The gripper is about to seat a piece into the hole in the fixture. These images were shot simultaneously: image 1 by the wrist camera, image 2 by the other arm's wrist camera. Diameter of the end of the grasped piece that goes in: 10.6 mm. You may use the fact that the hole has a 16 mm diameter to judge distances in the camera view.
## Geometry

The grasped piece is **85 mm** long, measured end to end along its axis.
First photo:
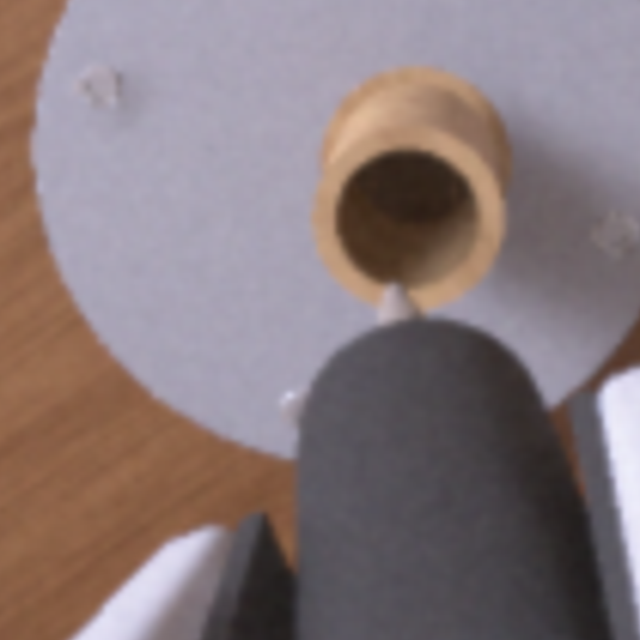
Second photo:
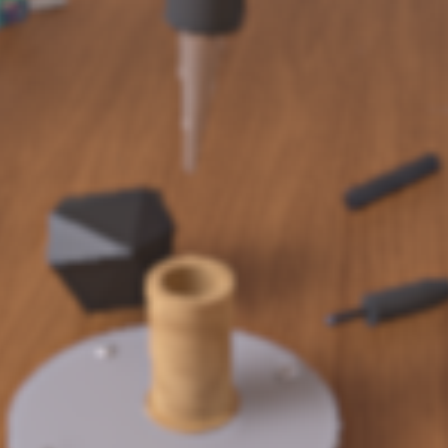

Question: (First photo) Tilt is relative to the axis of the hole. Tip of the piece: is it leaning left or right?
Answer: Left.
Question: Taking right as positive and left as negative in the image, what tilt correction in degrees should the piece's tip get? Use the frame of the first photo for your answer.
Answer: 5.2°
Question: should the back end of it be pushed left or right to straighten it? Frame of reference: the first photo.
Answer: left
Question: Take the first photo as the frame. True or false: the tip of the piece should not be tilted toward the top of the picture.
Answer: True
